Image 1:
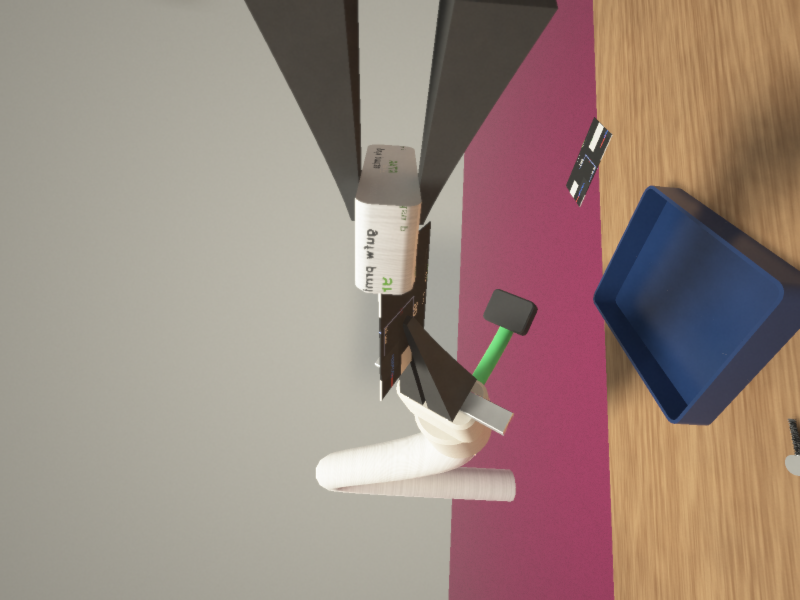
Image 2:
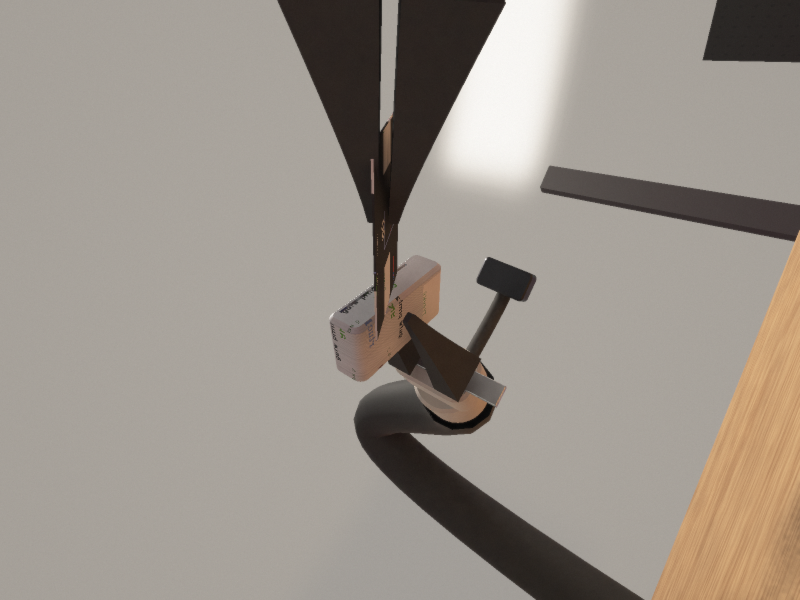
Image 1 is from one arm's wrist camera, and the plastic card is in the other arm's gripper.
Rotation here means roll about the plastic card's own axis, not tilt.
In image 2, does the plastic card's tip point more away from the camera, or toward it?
away
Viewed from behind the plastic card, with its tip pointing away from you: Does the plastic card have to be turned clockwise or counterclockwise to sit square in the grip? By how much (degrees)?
10 degrees counterclockwise
